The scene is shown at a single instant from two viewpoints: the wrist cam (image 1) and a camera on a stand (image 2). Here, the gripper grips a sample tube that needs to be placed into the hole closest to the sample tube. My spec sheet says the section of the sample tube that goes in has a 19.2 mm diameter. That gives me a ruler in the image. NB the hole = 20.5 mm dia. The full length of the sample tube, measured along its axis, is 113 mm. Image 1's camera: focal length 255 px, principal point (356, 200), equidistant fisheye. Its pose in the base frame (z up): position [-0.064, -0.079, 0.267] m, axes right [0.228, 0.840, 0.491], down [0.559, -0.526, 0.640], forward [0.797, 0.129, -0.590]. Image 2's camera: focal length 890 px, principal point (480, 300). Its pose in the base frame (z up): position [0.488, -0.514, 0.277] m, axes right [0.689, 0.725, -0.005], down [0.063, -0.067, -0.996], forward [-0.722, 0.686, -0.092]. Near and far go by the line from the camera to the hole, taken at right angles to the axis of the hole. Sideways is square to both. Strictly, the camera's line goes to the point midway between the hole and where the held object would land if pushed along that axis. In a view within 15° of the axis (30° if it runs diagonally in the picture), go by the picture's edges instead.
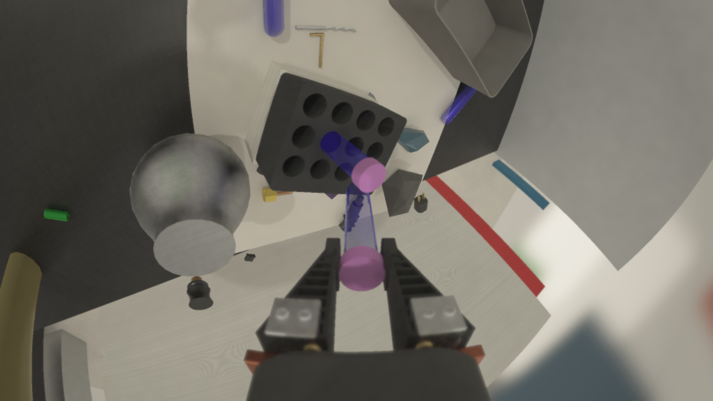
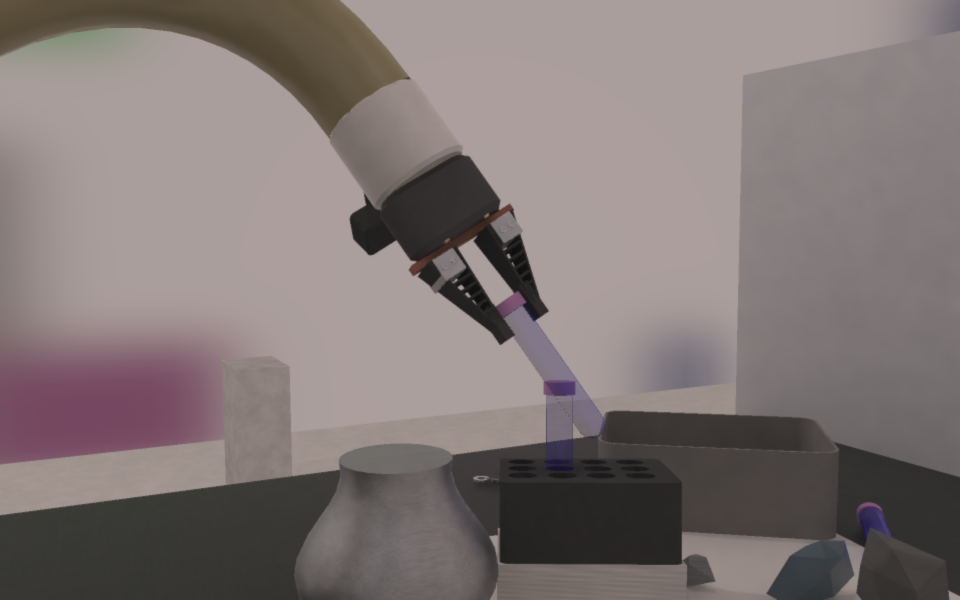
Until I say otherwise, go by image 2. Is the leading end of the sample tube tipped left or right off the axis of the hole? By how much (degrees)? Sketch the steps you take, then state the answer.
Leading end at (599, 435)
50 mm back along its center line: (556, 375)
If it were straight, that would be at (598, 362)
The difference has a component of 41.9 px left
At about 1.47 px/mm, that's 41.9 / 1.47 = 28.5 mm
Its rear end leans asin(28.5 / 50) = 35° that way, so its leading end points right
Answer: 35° right
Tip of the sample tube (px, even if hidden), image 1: (357, 188)
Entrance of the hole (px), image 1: (343, 172)
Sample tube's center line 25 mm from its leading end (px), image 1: (358, 200)
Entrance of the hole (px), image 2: (601, 475)
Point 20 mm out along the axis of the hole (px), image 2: (601, 446)
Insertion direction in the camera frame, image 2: [0.00, 1.00, -0.01]
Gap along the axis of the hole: 27.8 mm
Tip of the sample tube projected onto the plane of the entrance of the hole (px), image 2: (599, 476)
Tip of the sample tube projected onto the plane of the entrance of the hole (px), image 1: (342, 173)
